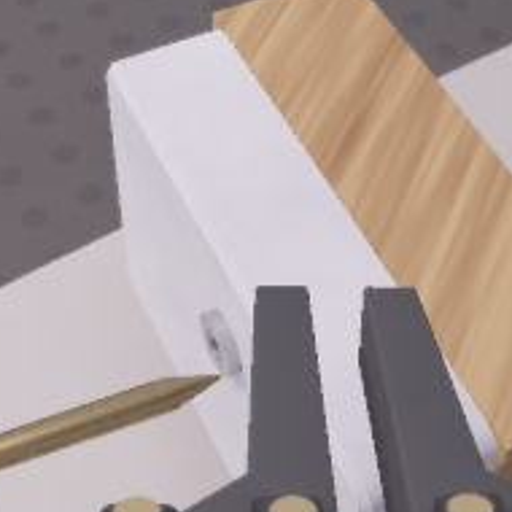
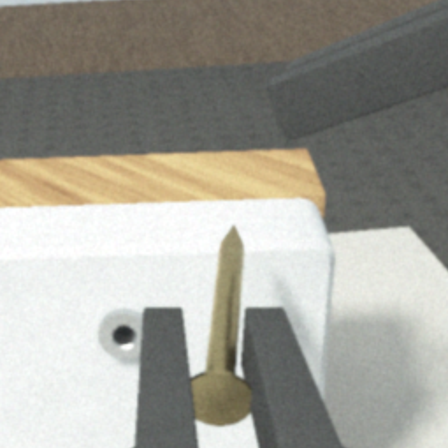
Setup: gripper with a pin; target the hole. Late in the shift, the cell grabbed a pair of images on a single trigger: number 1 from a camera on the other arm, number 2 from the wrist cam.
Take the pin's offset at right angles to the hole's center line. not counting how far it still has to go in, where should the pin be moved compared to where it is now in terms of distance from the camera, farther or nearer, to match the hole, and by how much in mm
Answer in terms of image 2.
farther, 34.0 mm
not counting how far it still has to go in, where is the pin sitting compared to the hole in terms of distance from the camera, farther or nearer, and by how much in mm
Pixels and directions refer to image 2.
nearer, 34.0 mm
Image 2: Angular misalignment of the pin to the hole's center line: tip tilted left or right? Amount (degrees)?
Right, 7°
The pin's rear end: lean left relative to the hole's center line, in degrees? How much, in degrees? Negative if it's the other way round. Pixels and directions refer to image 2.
7
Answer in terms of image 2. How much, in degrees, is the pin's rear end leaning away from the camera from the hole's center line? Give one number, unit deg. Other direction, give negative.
7
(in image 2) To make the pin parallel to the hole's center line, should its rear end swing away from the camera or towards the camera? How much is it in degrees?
Towards, 7°
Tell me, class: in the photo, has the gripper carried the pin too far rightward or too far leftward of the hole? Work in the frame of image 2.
It has carried it too far rightward.
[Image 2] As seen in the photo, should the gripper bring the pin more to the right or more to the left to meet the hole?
It should bring it more to the left.
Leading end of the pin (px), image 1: (220, 376)
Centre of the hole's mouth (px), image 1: (214, 346)
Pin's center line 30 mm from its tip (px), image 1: (39, 438)
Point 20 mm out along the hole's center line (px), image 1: (118, 383)
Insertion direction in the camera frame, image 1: [0.91, -0.35, 0.23]
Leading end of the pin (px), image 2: (233, 225)
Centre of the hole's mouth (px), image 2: (124, 336)
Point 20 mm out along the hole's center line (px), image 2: (121, 382)
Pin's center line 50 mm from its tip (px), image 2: (219, 379)
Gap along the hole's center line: 10.5 mm
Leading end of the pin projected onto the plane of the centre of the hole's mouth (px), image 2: (230, 206)
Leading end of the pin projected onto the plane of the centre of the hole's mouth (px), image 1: (281, 352)
